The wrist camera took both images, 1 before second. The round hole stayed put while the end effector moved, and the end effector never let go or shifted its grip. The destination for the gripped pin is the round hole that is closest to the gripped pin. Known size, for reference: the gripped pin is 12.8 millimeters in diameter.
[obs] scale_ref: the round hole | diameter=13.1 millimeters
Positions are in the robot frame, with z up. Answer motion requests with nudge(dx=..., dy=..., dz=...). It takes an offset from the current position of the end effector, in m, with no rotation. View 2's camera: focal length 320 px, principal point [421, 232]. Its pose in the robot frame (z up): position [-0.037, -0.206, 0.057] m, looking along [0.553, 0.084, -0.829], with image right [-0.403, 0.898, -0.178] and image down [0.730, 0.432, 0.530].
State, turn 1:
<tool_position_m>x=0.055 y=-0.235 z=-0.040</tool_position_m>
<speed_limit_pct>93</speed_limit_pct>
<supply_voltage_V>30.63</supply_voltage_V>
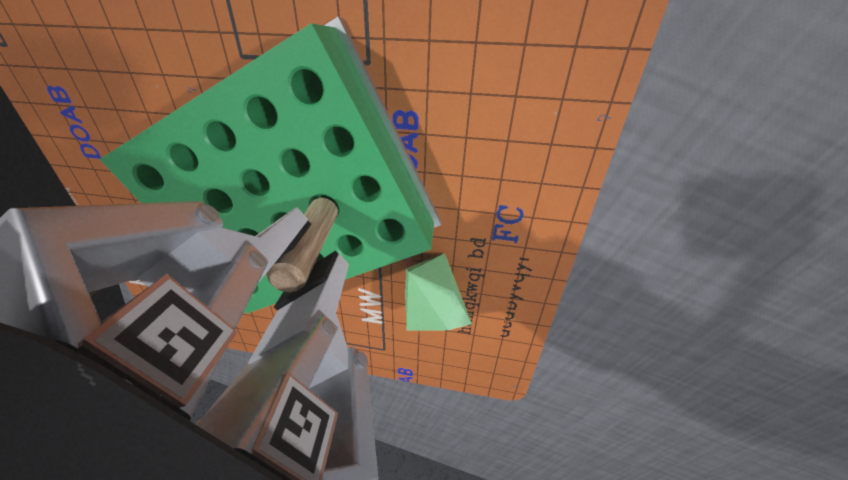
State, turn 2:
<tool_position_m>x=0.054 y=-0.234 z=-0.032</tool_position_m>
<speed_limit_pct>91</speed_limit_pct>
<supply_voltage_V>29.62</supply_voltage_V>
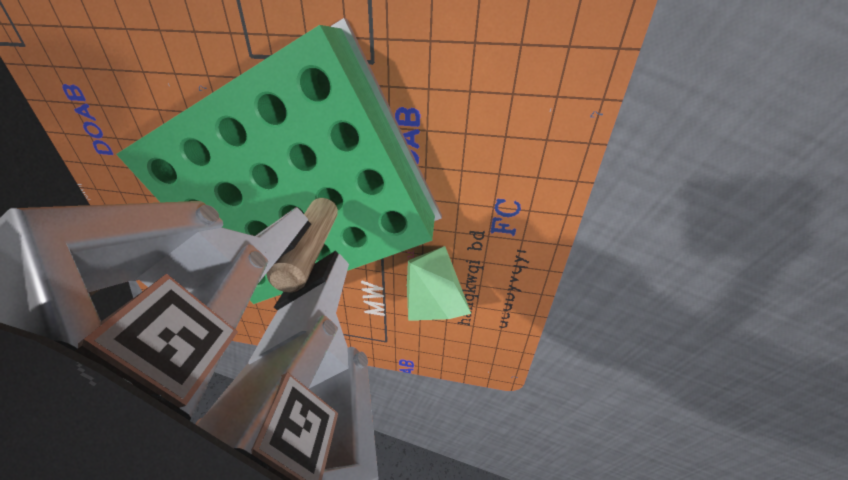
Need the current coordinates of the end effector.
x=0.054 y=-0.234 z=-0.032
